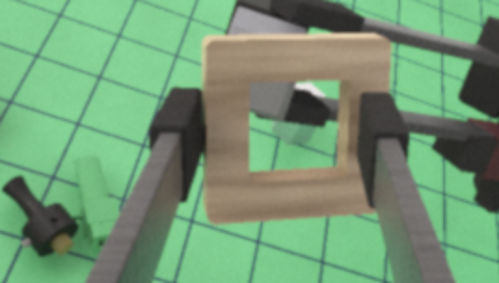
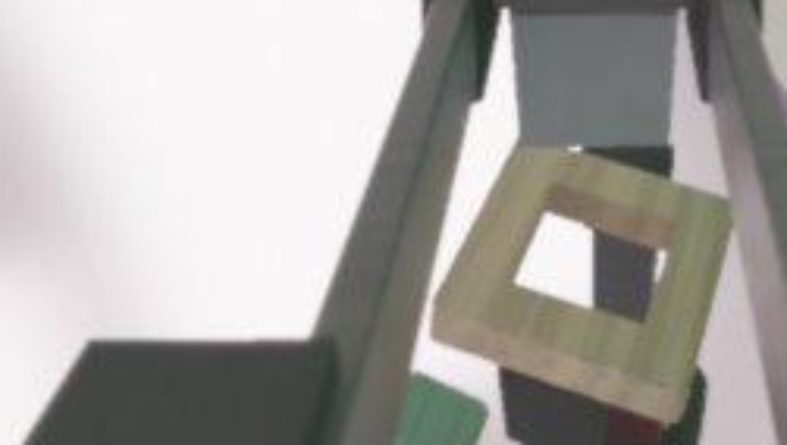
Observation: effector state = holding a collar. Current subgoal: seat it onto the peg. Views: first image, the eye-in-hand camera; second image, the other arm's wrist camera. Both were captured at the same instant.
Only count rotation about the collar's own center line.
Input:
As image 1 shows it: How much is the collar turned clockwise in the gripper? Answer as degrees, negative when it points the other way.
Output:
-1
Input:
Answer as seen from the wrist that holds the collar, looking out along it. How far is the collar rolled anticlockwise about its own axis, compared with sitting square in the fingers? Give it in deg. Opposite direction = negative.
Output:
1
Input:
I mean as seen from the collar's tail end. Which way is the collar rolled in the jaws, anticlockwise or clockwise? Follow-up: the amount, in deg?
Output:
Anticlockwise, 1°
